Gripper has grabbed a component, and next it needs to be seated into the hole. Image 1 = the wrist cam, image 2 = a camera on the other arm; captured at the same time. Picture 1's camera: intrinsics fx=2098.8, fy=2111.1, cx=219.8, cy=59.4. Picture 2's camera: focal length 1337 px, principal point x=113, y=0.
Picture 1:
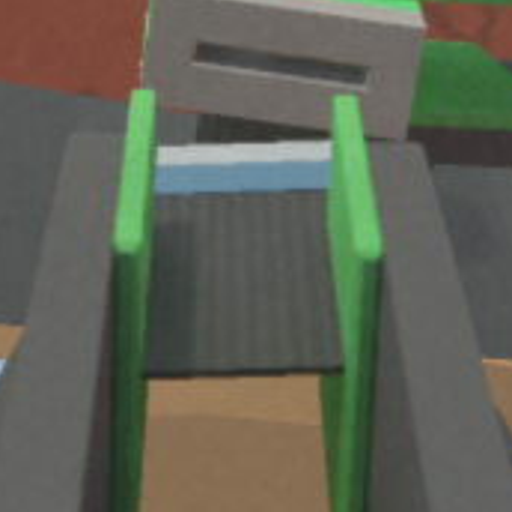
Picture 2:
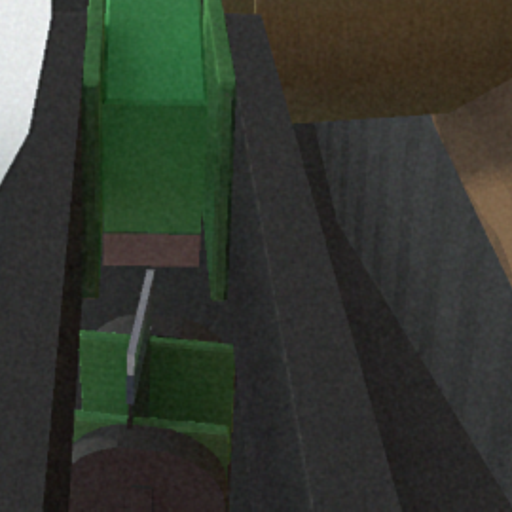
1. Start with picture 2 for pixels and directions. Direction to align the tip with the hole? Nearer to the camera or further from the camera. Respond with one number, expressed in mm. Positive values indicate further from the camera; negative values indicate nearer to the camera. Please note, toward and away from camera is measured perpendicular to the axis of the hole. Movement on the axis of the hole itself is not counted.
-3

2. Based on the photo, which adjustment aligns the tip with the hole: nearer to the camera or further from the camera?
Nearer

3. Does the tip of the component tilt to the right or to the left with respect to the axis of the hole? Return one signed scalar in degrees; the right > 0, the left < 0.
0.0

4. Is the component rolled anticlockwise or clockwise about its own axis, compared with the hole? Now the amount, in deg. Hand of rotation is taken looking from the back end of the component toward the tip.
Anticlockwise, 10.6°

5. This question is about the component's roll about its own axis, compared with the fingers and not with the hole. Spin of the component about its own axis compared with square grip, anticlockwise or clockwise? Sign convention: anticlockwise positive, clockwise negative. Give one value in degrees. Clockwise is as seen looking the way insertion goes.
3.7
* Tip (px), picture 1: x=252, y=149
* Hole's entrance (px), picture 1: x=280, y=65
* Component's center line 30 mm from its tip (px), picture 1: x=260, y=310
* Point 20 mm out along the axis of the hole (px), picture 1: x=288, y=141
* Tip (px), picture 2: x=141, y=311
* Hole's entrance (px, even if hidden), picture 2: x=150, y=188
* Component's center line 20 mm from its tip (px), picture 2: x=139, y=406
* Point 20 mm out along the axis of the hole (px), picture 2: x=147, y=302
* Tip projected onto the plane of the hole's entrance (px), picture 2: x=143, y=171
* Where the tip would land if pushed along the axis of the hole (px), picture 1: x=248, y=52

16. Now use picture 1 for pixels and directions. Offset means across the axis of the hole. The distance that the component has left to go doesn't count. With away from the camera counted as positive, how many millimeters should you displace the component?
1 mm

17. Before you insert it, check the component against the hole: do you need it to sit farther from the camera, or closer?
Farther

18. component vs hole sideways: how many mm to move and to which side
3 mm, right
